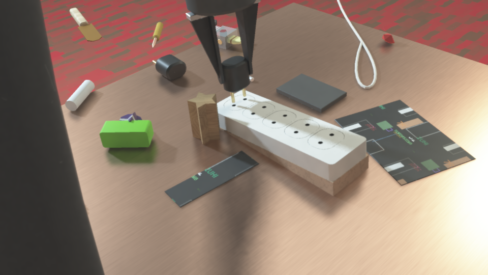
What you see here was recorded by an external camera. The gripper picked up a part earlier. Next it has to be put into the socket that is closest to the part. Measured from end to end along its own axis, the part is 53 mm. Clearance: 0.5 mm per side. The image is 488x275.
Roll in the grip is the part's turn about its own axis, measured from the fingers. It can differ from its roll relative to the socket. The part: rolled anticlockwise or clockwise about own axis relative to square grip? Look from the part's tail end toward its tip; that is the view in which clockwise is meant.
anticlockwise
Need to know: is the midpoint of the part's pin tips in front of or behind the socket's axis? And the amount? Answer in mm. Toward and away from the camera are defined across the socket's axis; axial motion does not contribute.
Hard to tell from this view: somewhere between 4.0 mm in front and 7.0 mm behind. A closer look or another angle would help.
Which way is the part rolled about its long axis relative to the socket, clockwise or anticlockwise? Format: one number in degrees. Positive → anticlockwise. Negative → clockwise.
0
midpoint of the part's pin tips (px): (239, 99)
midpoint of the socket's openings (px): (239, 102)
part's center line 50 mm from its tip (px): (233, 62)
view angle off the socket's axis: 61°
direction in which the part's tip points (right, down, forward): [0.13, 0.83, 0.54]
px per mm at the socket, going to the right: 0.8
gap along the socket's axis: 4.3 mm
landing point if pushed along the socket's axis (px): (239, 102)
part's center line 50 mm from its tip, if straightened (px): (233, 62)
